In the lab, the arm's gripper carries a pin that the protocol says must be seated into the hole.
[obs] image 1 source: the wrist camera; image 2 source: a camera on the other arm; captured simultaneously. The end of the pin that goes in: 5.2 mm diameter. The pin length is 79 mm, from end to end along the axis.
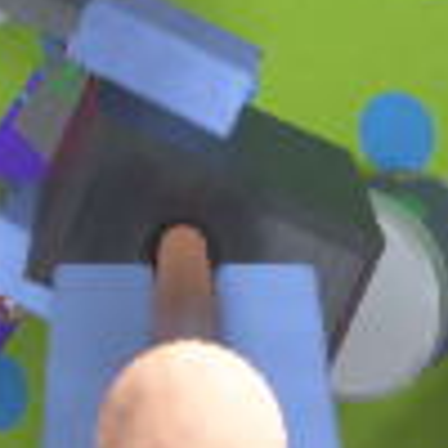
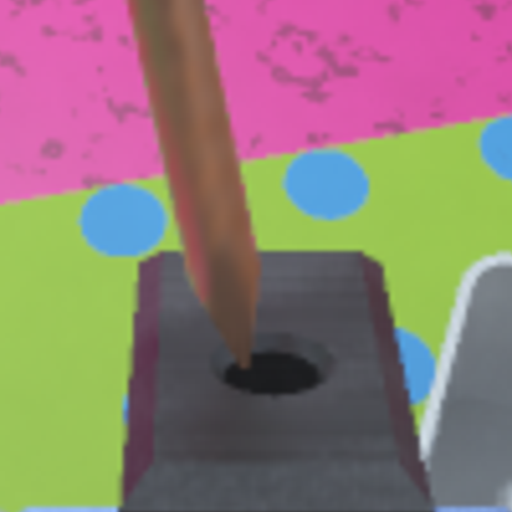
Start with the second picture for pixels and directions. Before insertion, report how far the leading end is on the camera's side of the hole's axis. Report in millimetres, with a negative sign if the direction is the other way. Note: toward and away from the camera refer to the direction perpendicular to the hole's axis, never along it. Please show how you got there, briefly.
The second picture: leading end at (245, 365), hole at (272, 362)
The first picture: leading end at (182, 240), hole at (181, 259)
Let g be the gap along the axis, d the offset away from the second picture's camera, and s the offset to the right in the second picture
s ≈ -2.0 mm
In the second picture it looks -0.2 mm out along the axis: 0.88 g + 0.48 d = -0.2
In the first picture it looks 0.2 mm across the axis (right is positive): 0.87 d - 0.49 s = 0.2
Solving: g = 0.3 mm, d = -0.9 mm
So: +0.9

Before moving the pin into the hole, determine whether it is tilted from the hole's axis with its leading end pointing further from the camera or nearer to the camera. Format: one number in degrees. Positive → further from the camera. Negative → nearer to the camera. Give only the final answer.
+6

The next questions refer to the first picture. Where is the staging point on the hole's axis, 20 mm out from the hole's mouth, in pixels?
(186, 342)

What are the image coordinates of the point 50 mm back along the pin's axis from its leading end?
(186, 341)

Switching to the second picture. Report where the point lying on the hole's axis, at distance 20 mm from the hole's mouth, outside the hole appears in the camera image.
(274, 97)

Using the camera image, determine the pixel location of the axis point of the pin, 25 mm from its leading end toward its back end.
(176, 49)

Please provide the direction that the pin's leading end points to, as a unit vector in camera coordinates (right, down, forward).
[0.19, 0.94, 0.29]

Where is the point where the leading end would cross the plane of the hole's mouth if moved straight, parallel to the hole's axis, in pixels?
(244, 368)

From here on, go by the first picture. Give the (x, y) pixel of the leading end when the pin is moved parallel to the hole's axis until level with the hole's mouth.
(182, 239)
